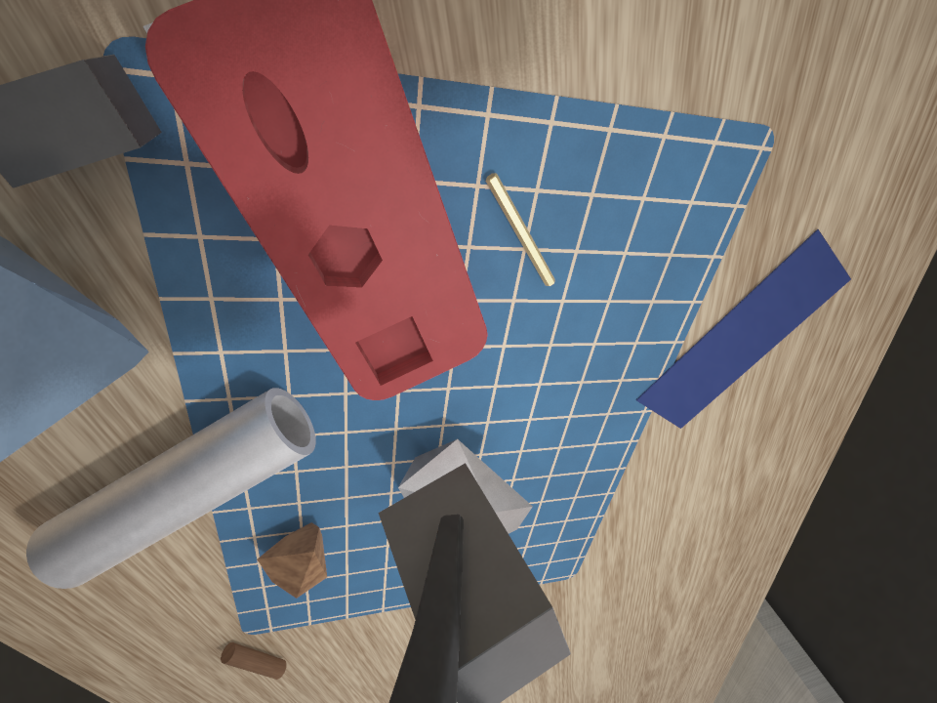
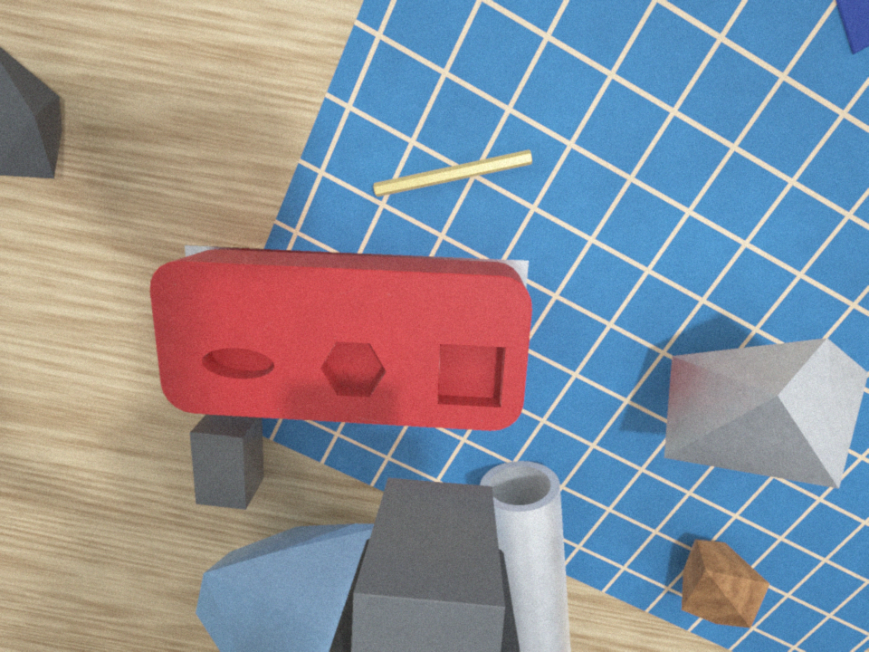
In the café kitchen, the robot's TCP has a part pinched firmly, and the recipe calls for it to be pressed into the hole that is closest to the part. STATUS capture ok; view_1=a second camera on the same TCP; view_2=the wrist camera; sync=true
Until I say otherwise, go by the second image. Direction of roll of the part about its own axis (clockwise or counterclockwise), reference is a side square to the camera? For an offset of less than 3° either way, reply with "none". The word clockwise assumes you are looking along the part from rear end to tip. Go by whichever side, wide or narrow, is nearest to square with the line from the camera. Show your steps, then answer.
Across its tip, its midline runs from (385, 524) to (487, 533)
Square to the camera, that would run from (385, 523) to (487, 534)
So it's rolled about 1° counterclockwise
Answer: none
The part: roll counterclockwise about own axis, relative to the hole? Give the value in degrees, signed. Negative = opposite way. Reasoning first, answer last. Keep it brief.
Across its tip, its midline runs from (385, 524) to (487, 533)
Matched to the hole, that would run from (385, 525) to (487, 532)
So it's rolled about 1° clockwise
Answer: -1
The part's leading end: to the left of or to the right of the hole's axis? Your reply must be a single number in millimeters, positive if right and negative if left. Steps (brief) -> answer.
Tip at (436, 528), hole at (470, 376)
Gap along the axis ≈ 80.0 mm
Pushed straight in, it lands at (448, 383)
Its miss has a component of 22.5 px left
Scale that way ≈ 2.84 px/mm
Offset = 22.5 / 2.84 = 7.9 mm
Answer: -7.9
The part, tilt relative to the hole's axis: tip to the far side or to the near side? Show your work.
Tip at (436, 528)
30 mm back along its center line: (427, 634)
If it were straight, that would be at (426, 650)
The difference has a component of 14.9 px to the near side
At about 5.03 px/mm, that's 14.9 / 5.03 = 3.0 mm
Its rear end leans asin(3.0 / 30) = 6° that way, so its tip points to the far side
Answer: far side
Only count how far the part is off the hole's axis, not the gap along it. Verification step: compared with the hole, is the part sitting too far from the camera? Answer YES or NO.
YES
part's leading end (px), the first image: (437, 513)
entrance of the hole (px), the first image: (395, 352)
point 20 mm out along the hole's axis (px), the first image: (407, 382)
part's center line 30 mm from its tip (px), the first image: (495, 634)
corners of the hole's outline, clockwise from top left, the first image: (355, 342), (412, 316), (433, 361), (380, 385)
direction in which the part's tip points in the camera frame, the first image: [-0.41, -0.48, 0.78]
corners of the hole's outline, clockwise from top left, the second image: (439, 343), (505, 347), (501, 407), (437, 404)
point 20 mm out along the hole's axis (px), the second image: (471, 399)
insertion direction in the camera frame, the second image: [0.06, -0.28, 0.96]
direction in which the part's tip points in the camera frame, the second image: [0.05, -0.18, 0.98]
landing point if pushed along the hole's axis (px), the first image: (379, 340)
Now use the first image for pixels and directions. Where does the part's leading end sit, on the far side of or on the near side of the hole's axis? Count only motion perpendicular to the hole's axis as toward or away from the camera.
near side
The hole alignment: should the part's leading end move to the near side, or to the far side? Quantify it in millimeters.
far side, 7.4 mm
